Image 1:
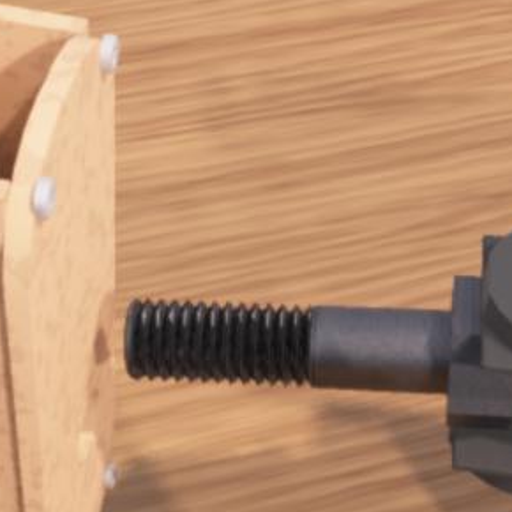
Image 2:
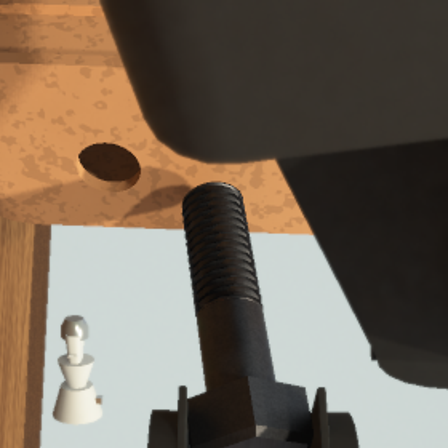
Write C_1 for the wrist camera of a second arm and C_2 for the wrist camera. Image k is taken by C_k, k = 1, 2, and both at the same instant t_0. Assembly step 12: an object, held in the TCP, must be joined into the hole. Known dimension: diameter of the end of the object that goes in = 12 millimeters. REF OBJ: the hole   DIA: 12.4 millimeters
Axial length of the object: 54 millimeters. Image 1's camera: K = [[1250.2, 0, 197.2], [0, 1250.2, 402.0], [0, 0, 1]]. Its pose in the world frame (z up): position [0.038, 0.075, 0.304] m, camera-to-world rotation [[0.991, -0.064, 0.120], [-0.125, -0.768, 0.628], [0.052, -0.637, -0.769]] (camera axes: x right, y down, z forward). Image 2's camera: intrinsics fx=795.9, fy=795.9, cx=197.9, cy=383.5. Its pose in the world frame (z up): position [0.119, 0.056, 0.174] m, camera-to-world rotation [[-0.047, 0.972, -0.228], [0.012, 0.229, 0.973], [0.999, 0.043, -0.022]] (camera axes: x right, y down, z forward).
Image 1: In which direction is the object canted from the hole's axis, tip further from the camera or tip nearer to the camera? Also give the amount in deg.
further, 5°
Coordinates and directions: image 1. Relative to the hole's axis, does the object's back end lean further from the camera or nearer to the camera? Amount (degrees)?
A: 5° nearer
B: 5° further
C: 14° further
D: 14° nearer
A
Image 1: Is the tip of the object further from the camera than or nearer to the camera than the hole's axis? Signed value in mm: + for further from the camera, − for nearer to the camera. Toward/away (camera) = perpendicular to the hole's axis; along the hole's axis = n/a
-14.5
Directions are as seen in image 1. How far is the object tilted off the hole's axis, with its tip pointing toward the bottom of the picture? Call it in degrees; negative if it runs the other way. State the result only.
8
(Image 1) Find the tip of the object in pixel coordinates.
(132, 338)
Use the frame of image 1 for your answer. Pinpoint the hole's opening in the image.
(88, 426)
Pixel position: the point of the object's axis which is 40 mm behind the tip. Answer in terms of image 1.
(416, 351)
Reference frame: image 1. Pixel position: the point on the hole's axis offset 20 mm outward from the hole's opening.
(215, 452)
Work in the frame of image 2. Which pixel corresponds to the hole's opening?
(108, 168)
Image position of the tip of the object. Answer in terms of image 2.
(211, 202)
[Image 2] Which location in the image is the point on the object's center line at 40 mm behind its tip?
(240, 385)
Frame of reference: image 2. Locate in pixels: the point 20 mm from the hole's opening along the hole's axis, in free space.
(96, 246)
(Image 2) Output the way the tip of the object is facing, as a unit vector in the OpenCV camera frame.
[-0.11, -0.87, 0.49]
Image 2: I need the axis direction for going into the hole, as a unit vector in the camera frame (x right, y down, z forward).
[0.05, -0.84, 0.54]
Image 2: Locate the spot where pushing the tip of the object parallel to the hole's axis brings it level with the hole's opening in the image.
(213, 178)
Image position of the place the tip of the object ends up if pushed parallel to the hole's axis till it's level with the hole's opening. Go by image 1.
(89, 330)
